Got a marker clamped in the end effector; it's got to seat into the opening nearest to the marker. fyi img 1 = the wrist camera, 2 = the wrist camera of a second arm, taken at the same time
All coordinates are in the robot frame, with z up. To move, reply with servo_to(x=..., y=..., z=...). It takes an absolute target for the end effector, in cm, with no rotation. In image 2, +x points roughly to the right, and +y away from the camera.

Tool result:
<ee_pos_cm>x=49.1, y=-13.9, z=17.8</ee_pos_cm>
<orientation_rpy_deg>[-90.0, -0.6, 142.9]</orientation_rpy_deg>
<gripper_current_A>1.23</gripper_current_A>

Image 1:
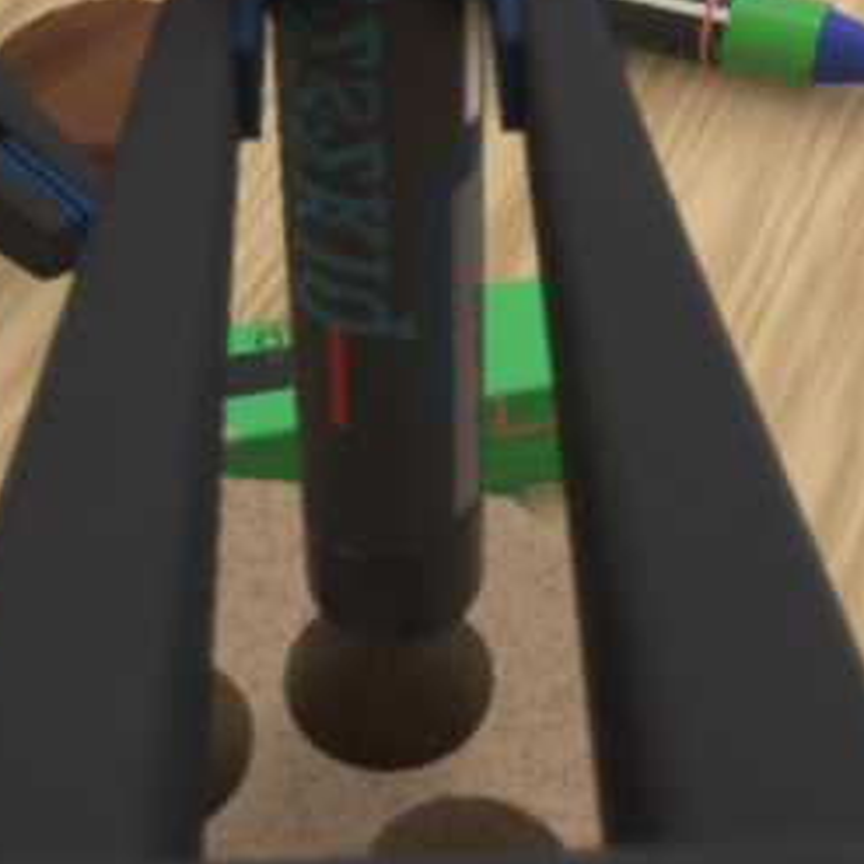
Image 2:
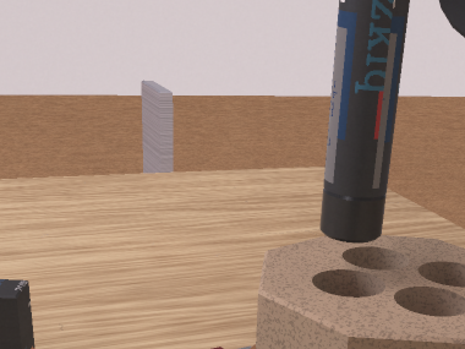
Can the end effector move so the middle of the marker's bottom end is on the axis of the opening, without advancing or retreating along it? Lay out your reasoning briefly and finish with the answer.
Now at x=49.1, y=-13.9, z=17.8
Move by x=0.1, y=0.0, z=0.0
x: 49.1 + 0.1 = 49.2
y: -13.9 + 0.0 = -13.9
z: 17.8 + 0.0 = 17.8
Answer: servo_to(x=49.2, y=-13.9, z=17.8)
